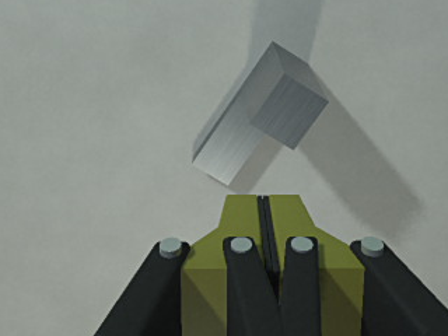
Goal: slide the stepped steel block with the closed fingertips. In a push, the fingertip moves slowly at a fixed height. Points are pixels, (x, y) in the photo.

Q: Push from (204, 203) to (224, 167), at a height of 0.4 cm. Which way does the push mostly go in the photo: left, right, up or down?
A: up

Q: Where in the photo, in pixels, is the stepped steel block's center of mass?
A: (270, 101)

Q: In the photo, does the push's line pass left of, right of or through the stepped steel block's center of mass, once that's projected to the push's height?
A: Through it

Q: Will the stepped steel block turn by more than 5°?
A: No
